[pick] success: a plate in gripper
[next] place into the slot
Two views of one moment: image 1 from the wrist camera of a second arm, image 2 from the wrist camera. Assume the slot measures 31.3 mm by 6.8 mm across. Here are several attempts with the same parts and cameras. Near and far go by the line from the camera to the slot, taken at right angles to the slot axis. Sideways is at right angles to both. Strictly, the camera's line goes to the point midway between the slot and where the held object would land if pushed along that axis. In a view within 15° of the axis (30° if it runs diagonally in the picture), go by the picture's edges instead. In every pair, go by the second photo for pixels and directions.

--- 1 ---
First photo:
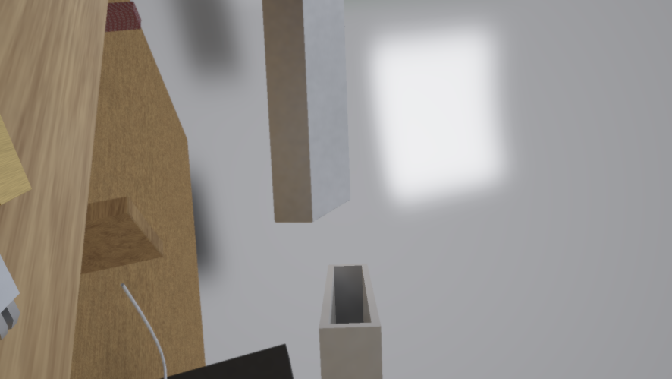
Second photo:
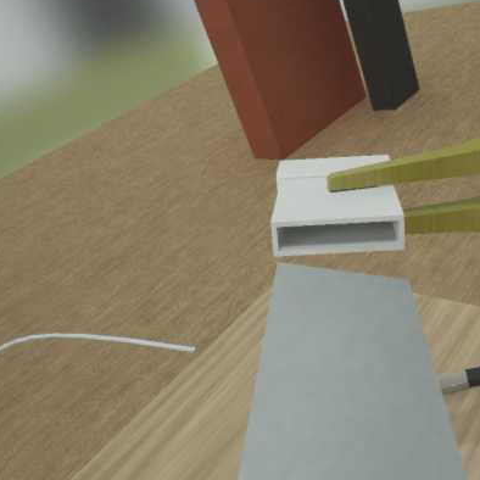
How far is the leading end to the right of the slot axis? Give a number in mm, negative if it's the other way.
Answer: 0.2
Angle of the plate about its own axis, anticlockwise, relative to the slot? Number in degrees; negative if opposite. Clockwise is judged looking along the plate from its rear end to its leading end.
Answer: -11.8
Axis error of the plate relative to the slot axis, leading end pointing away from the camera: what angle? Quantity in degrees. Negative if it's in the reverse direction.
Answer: 0.0
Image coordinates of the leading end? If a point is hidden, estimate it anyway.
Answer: (341, 282)
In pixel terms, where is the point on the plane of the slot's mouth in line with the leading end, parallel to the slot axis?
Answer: (339, 253)
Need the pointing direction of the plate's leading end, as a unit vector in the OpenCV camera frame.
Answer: [-0.01, -0.30, 0.95]
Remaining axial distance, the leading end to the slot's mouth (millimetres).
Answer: 16.2 mm

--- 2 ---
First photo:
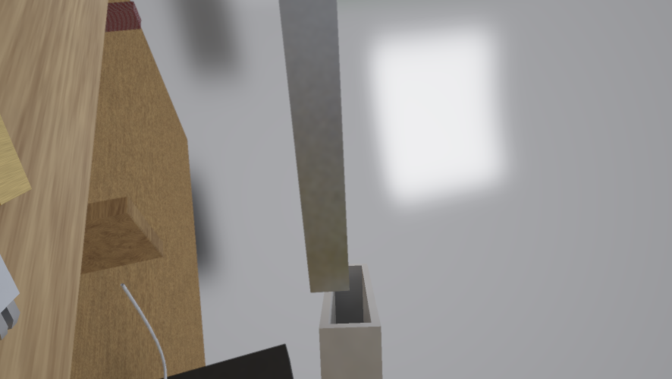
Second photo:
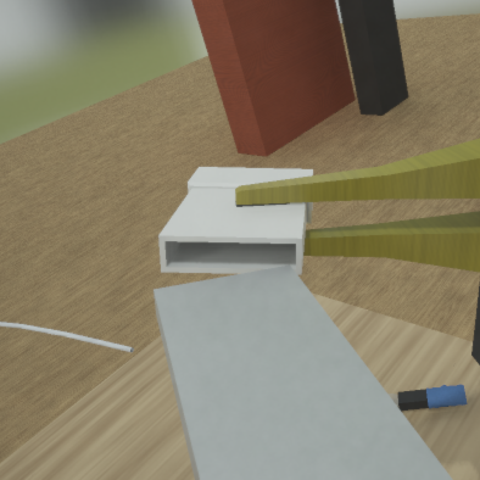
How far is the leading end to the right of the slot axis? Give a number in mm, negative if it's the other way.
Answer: 1.3
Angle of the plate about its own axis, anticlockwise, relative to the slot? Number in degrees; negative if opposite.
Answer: 1.7
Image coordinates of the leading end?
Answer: (225, 288)
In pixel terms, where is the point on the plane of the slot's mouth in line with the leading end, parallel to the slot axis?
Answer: (232, 268)
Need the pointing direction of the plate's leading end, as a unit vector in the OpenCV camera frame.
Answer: [-0.38, -0.29, 0.88]
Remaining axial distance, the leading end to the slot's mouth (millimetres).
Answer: 10.3 mm
